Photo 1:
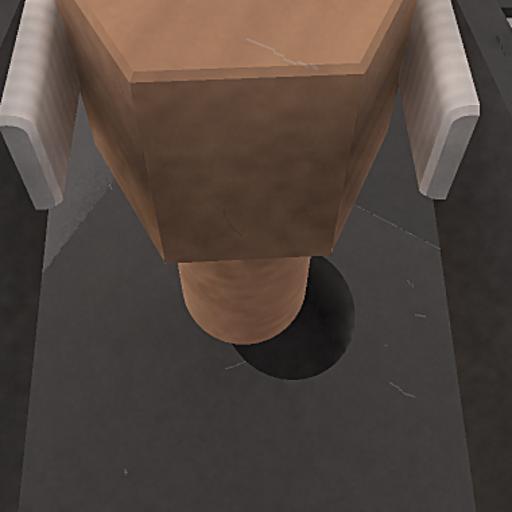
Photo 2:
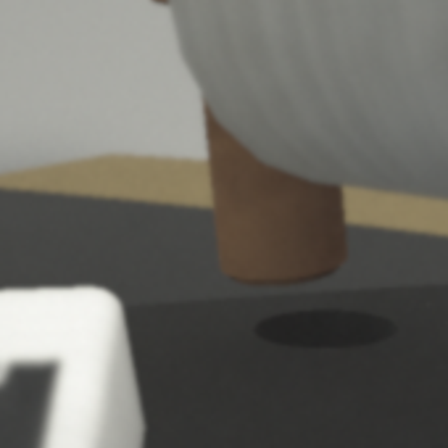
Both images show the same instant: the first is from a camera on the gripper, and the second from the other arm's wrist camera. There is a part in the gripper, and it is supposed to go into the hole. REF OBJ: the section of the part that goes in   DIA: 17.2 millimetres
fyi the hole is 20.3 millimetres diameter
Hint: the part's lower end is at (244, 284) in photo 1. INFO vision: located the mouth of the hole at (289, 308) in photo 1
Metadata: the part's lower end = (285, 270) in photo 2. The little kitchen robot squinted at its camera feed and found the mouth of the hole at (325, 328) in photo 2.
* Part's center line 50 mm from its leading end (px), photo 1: (241, 63)
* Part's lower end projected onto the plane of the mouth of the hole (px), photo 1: (238, 309)
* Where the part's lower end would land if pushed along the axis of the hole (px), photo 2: (286, 339)
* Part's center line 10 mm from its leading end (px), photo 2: (278, 197)
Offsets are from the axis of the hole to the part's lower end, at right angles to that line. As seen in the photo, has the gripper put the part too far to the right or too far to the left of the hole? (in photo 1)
It has put it too far to the left.
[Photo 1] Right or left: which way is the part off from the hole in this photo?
It's off to the left.
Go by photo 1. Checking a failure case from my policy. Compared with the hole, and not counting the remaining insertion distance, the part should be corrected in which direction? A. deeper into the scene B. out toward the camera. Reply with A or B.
A
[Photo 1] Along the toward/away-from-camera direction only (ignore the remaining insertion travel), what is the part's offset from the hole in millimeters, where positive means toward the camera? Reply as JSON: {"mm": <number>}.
{"mm": 2.7}
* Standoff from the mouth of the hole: 9.6 mm
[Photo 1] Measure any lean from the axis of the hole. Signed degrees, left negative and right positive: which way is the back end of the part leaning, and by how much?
-5°
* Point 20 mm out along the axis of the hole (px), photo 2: (325, 187)
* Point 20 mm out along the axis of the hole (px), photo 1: (310, 252)
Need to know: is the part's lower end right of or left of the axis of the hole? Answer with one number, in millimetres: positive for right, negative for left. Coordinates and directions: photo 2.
-5.5
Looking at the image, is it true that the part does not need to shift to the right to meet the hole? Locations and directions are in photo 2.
No
